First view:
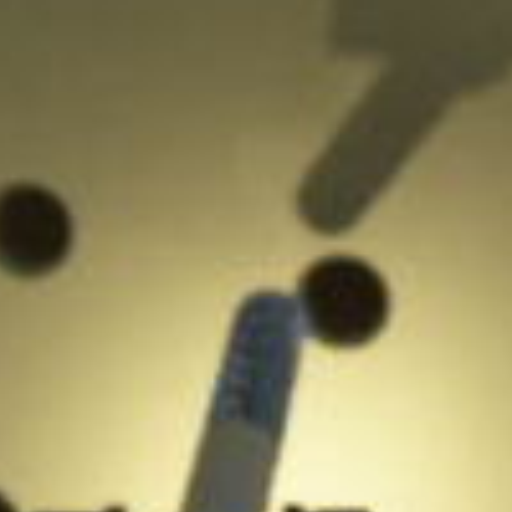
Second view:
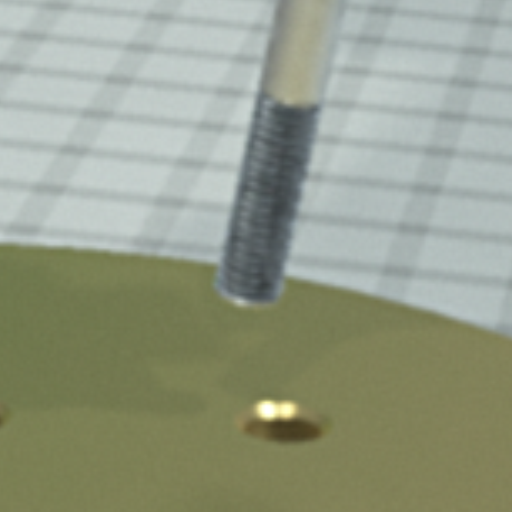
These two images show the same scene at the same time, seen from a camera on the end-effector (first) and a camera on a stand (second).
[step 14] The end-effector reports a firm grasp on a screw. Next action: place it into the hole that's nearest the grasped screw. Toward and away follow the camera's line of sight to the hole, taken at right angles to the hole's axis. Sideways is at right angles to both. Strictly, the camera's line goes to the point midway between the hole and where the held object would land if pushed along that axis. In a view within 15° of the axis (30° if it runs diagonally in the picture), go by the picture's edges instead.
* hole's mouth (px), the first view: (342, 302)
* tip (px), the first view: (270, 320)
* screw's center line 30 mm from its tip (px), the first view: (230, 483)
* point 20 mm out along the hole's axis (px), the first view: (307, 366)
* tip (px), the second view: (246, 291)
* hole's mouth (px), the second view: (283, 422)
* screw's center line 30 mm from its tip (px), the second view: (299, 58)
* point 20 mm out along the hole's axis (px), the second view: (296, 259)
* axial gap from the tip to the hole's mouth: 15 mm
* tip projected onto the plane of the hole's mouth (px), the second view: (237, 414)
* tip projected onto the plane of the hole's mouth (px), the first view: (299, 275)

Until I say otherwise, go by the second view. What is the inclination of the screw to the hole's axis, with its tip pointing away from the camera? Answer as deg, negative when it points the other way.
7

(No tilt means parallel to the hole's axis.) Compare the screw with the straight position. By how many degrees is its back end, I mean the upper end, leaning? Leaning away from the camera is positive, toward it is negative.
-7°

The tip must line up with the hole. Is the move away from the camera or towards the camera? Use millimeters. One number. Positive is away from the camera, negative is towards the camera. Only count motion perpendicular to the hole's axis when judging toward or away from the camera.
-2
